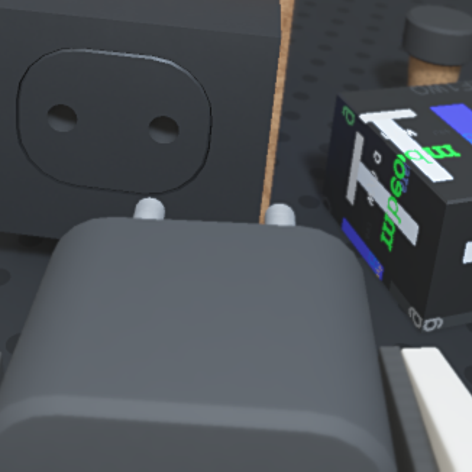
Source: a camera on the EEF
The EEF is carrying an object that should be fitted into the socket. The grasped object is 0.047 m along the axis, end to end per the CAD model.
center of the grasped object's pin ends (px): [214, 211]
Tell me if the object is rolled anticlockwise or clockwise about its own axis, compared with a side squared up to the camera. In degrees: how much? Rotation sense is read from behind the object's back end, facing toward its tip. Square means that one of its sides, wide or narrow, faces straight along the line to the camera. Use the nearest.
anticlockwise, 4.9 degrees
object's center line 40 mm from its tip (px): [190, 448]
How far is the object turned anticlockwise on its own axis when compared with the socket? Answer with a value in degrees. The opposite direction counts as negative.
4.7
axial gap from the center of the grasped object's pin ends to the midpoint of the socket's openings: 29.0 mm
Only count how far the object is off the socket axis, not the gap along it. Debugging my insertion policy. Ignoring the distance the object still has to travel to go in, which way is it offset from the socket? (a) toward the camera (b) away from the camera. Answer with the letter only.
a
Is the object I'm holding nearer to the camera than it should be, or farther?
It's nearer than it should be.
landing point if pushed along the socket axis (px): [225, 115]
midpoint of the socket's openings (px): [112, 124]
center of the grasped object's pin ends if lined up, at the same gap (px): [76, 220]
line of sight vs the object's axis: 34.7 degrees
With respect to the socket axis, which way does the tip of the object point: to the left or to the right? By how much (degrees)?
left, 0.2 degrees
